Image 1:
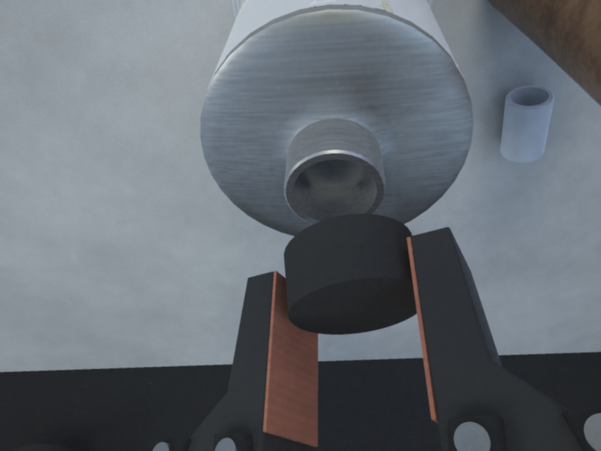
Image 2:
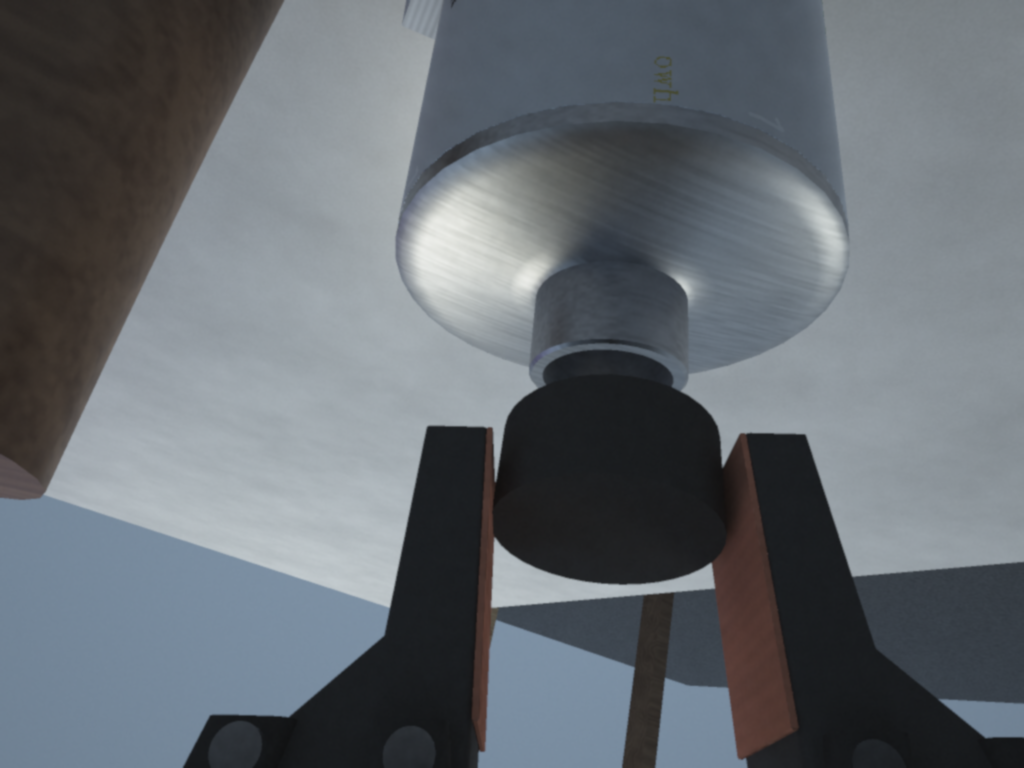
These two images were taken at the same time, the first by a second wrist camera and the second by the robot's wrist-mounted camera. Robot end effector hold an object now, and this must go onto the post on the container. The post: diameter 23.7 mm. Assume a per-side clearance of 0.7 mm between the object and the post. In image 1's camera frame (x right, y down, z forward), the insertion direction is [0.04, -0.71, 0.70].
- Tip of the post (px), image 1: (334, 193)
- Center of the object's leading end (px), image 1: (347, 250)
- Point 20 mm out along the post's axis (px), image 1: (335, 259)
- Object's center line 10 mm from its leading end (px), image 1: (355, 291)
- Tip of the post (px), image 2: (607, 380)
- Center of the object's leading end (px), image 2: (609, 440)
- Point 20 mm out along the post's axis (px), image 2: (600, 510)
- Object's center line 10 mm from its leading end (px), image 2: (606, 506)
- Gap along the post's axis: 12.2 mm
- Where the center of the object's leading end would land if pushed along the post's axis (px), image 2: (613, 359)
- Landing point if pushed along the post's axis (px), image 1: (346, 212)
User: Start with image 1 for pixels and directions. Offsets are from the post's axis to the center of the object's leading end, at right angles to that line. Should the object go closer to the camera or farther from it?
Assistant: Closer
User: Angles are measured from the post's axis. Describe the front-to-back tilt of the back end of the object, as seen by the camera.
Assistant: Leaning away from the camera
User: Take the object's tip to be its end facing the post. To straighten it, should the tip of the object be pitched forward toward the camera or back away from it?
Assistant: The tip should be pitched back away from the camera.
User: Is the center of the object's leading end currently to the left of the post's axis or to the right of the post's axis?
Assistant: Right
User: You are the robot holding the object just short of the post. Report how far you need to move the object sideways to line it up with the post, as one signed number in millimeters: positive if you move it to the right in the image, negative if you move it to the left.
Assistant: -2.6 mm
